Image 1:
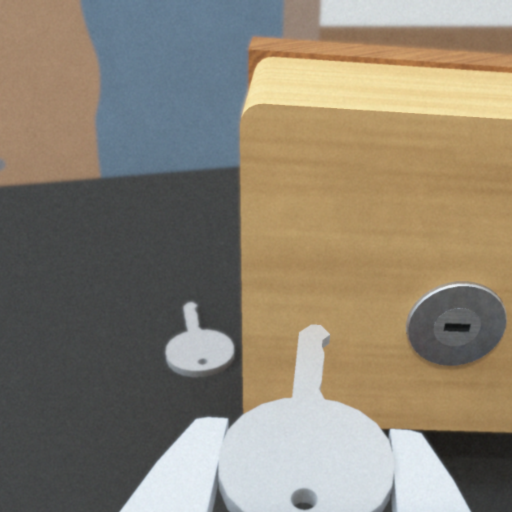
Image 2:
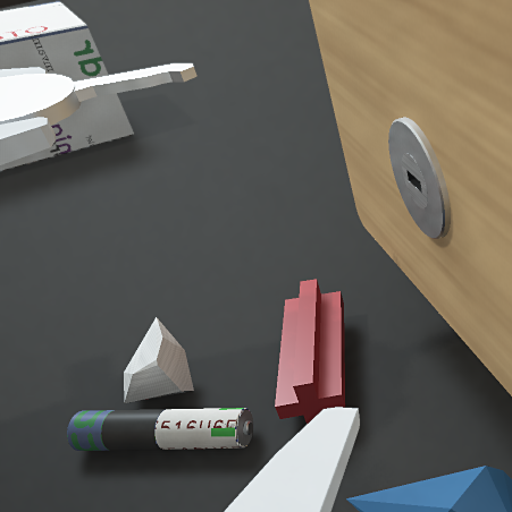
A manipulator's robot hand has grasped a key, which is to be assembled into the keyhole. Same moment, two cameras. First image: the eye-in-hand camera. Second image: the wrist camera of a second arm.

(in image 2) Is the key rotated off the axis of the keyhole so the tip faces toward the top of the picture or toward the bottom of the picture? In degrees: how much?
Down, 1 degree
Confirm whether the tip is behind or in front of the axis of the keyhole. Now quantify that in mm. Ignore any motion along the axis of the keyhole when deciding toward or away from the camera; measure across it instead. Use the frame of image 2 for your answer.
Behind, 28.6 mm
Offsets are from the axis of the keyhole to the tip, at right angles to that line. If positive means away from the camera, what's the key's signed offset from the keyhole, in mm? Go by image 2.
+28.6 mm
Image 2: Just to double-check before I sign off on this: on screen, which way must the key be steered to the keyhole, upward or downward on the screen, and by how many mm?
Downward, 33.5 mm
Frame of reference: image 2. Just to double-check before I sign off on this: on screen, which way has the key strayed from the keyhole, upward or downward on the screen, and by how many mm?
Upward, 33.5 mm
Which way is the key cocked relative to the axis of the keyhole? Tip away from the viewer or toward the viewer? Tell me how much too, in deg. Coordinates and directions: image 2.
Toward, 3 degrees
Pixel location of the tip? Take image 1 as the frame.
[315, 329]
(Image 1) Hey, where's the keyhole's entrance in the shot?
[457, 327]
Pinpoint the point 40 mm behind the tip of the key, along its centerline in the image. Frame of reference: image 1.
[305, 481]
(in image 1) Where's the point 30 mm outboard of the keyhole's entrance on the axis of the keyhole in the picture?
[482, 403]
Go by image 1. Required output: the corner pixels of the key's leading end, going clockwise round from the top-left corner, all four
[311, 324], [321, 325], [320, 334], [310, 333]
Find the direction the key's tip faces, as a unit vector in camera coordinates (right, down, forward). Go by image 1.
[0.02, -0.57, 0.82]
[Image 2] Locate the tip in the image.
[194, 70]
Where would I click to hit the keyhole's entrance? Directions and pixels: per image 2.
[414, 181]
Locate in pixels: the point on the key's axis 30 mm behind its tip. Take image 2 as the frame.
[36, 99]
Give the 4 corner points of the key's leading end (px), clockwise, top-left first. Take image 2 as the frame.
[192, 63], [193, 66], [197, 76], [195, 73]
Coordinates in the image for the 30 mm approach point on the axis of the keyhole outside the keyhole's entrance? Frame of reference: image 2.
[277, 223]
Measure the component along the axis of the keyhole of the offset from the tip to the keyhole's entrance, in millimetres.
31.2 mm
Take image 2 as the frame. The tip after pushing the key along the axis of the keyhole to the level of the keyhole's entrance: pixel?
[332, 42]
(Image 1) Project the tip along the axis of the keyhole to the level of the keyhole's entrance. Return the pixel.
[314, 255]
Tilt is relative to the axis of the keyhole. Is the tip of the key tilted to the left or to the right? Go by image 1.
The tip is tilted to the right.
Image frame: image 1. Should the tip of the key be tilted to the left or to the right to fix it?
The tip should be tilted to the left.
